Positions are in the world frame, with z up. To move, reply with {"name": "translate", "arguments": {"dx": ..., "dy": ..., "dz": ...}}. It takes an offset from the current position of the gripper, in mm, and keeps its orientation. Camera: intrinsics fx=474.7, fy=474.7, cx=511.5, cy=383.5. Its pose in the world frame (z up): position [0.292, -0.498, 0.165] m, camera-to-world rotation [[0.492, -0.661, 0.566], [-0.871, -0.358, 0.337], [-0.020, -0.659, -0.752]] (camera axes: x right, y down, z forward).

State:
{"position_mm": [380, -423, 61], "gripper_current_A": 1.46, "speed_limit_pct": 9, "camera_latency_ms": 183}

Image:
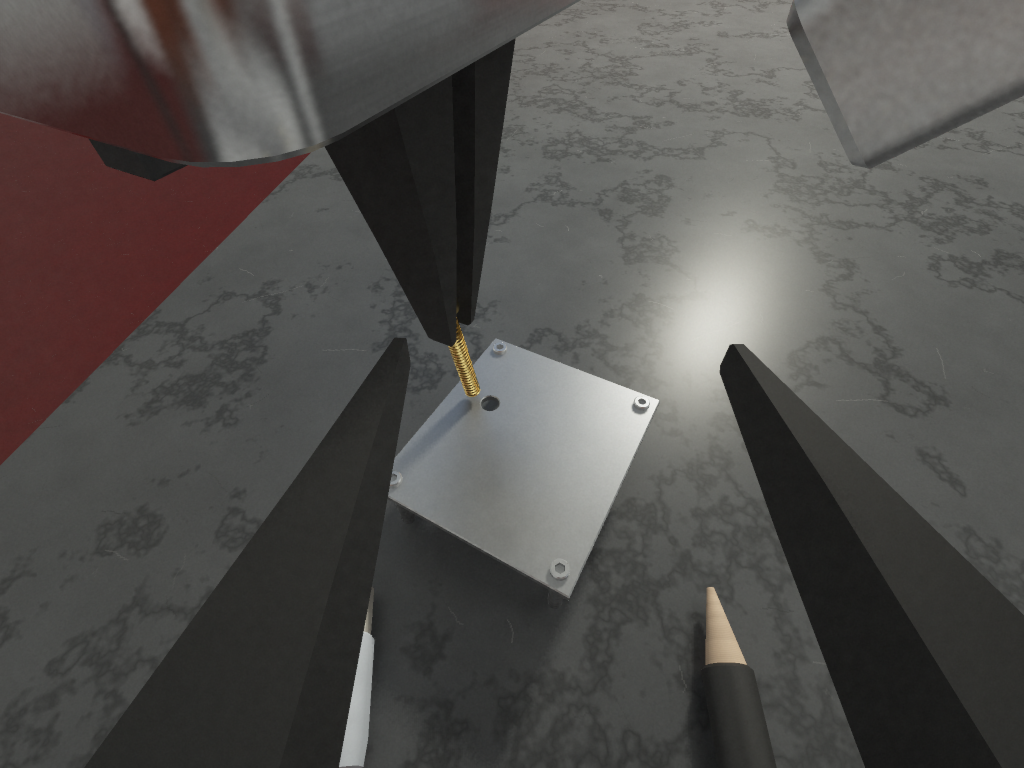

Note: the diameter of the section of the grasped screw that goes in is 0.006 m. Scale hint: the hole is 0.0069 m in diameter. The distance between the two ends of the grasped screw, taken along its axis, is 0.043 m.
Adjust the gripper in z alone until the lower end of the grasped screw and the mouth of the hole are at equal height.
{"name": "translate", "arguments": {"dx": 0, "dy": 0, "dz": -3}}

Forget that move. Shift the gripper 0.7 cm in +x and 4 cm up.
{"name": "translate", "arguments": {"dx": 7, "dy": 0, "dz": 40}}
